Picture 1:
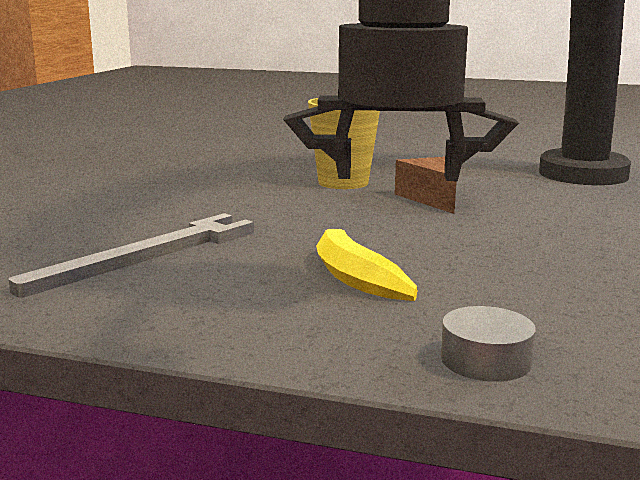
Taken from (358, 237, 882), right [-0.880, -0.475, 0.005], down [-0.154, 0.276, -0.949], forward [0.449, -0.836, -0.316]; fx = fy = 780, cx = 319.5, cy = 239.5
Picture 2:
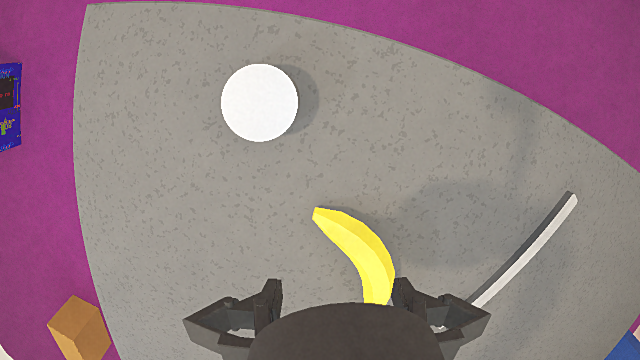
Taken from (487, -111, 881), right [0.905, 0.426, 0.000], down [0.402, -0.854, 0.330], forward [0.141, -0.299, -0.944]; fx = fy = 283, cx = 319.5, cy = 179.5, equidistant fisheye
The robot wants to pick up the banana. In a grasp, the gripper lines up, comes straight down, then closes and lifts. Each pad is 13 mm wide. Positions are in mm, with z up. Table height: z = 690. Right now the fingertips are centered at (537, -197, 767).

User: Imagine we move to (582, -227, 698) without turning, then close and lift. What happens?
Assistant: It's held firmly, and lifts cleanly.

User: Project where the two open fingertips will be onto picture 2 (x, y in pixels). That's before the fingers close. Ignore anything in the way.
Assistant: (329, 275) and (398, 273)

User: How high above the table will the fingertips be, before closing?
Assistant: 8 mm

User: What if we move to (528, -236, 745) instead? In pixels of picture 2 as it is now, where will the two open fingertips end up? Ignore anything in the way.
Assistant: (251, 299) and (340, 302)

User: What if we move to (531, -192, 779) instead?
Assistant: (270, 292) and (392, 291)
